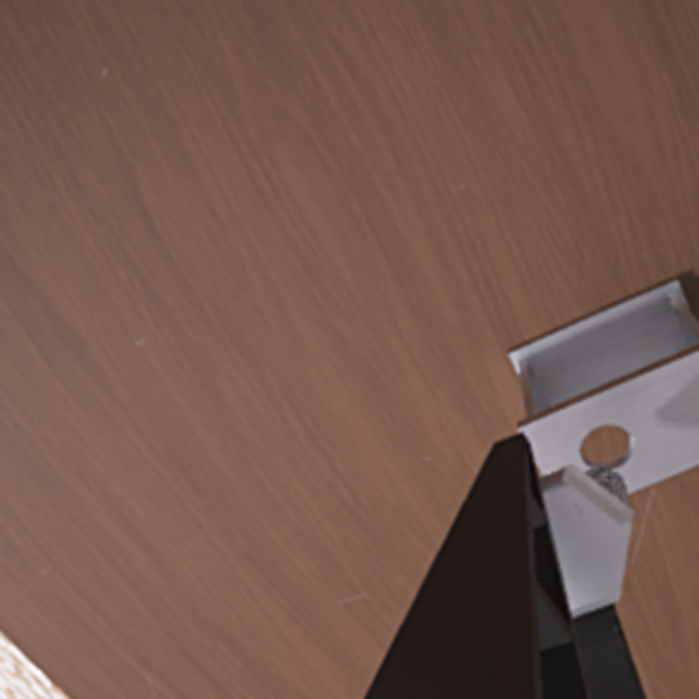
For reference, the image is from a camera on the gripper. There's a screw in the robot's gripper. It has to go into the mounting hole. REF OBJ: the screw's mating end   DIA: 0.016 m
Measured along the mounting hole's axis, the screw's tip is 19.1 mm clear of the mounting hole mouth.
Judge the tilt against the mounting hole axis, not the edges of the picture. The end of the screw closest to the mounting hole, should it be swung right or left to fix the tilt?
It should be swung left.
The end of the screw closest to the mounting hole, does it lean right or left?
It leans right.
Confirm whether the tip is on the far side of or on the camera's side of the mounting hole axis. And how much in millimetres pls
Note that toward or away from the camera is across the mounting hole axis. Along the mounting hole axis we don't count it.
Far side, 1.3 mm
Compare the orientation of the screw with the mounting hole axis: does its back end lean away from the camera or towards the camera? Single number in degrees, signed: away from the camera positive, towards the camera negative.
-32
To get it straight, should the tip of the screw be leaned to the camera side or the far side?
Lean it 32° to the camera side.
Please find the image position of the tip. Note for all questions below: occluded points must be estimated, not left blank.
x=600, y=493
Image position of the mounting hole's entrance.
x=606, y=448
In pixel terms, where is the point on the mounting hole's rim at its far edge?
x=612, y=470
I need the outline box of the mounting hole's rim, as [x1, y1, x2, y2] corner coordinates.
[579, 424, 633, 471]
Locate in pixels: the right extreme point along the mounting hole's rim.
x=633, y=441
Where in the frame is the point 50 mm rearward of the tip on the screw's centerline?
x=578, y=520
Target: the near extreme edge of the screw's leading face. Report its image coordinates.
x=595, y=468
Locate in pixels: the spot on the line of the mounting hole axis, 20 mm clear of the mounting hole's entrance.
x=618, y=486
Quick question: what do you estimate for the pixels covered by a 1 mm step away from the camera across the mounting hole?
2.7
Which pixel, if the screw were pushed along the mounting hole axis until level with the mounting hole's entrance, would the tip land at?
x=591, y=456
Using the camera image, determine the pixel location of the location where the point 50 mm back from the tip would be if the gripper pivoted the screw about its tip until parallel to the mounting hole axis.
x=632, y=619
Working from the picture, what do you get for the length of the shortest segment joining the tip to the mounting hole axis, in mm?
5.4 mm
